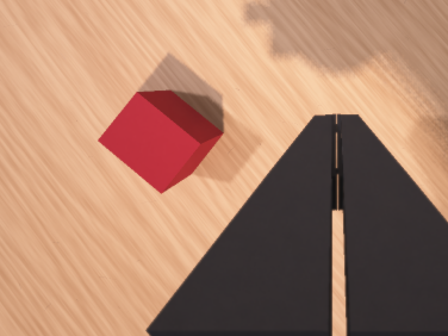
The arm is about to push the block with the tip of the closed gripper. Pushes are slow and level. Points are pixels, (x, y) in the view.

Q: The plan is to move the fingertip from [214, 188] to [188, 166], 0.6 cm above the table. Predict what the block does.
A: It slides, and turns clockwise by about 15° (seen from above).
